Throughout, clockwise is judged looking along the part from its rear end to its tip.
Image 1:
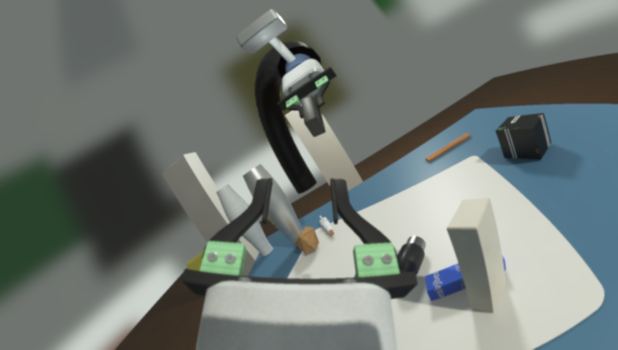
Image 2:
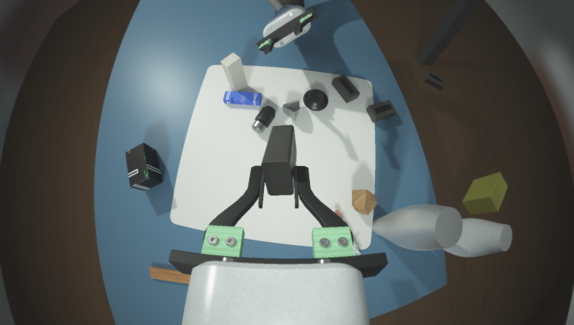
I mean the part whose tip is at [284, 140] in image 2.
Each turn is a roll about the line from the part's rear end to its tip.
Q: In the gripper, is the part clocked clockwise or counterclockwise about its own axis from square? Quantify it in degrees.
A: 7° counterclockwise

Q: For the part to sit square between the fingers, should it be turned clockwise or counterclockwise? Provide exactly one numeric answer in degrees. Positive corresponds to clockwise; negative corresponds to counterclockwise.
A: +7
